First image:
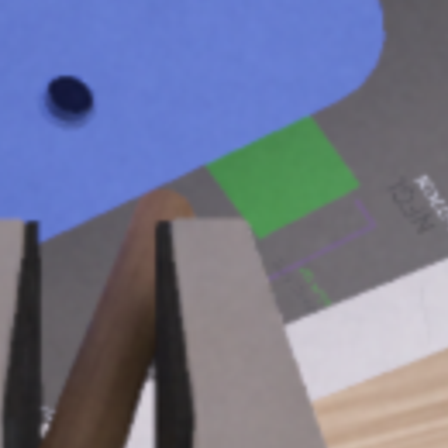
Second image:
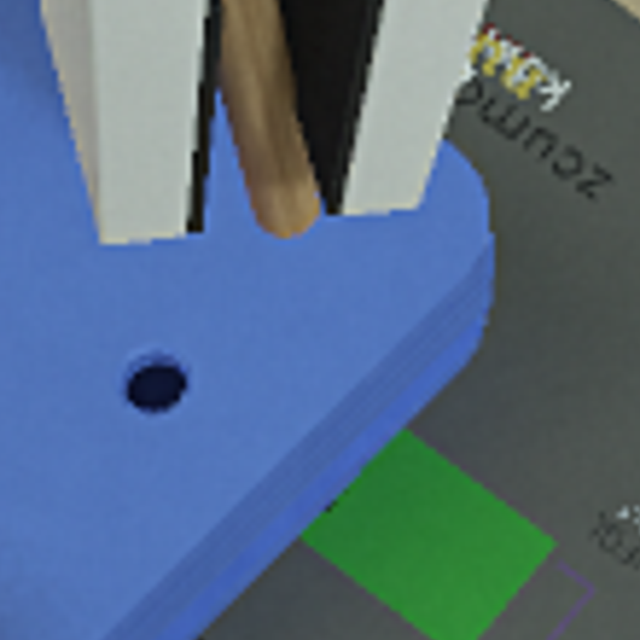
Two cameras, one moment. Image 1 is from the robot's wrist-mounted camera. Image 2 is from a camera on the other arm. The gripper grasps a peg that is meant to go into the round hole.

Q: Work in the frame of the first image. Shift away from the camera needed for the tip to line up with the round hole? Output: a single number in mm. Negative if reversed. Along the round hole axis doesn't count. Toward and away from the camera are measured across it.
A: 6.1
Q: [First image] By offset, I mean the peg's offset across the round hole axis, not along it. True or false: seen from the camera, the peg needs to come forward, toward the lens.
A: False
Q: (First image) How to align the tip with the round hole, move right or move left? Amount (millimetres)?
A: left, 15.5 mm
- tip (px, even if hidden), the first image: (166, 211)
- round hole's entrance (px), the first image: (67, 101)
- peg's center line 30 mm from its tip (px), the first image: (100, 398)
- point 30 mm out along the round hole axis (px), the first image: (4, 222)
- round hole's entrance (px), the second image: (153, 379)
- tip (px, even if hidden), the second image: (287, 211)
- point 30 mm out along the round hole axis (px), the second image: (104, 236)
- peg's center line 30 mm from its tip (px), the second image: (240, 16)
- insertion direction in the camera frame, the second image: [-0.04, 0.24, 0.97]
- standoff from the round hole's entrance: 25.8 mm
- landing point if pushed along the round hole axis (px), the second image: (306, 336)
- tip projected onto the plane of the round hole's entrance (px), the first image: (194, 106)
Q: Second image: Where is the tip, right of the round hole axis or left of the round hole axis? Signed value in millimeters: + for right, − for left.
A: 16.7
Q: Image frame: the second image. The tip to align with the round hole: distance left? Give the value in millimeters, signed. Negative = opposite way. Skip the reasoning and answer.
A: 16.7
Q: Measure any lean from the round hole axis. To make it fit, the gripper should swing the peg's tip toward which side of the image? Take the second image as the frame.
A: Left
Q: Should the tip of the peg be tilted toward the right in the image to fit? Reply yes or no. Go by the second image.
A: no
